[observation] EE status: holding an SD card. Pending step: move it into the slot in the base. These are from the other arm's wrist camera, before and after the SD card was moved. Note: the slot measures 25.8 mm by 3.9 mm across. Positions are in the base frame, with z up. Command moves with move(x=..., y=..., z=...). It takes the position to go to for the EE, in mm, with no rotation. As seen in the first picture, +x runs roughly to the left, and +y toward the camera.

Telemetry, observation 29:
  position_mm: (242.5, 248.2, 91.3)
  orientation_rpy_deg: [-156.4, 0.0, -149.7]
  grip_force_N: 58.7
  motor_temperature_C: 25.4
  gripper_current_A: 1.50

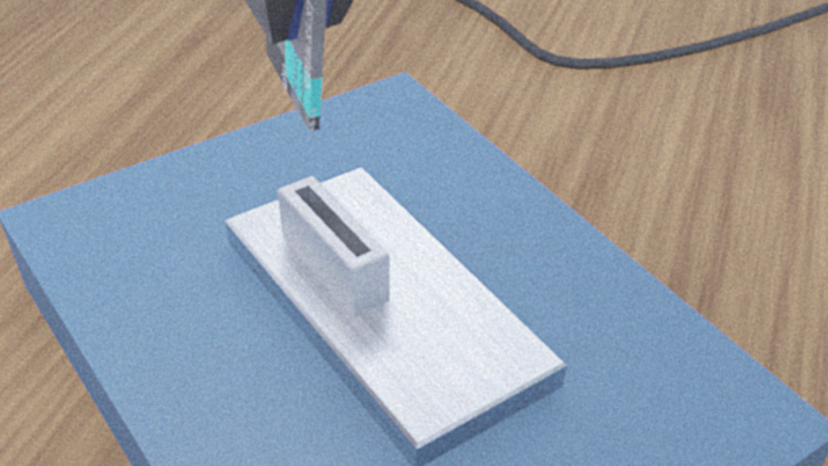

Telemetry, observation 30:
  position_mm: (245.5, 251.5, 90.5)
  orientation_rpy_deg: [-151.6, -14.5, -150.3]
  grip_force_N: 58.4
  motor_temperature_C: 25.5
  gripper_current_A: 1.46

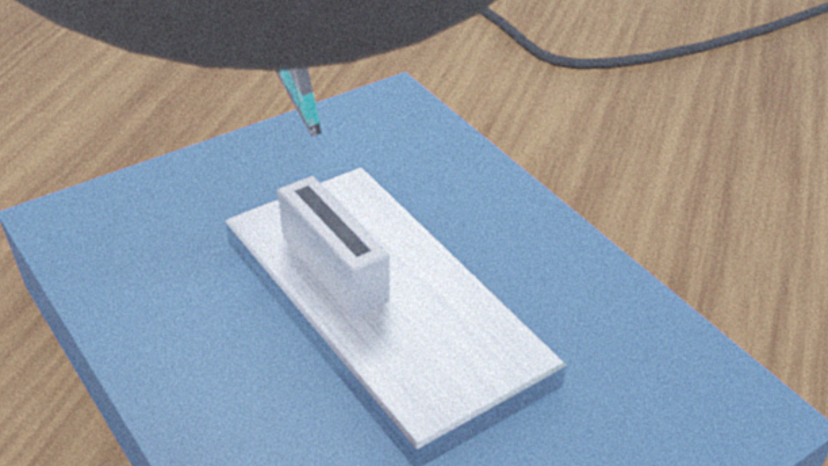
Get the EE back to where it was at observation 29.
move(x=242.5, y=248.2, z=91.3)
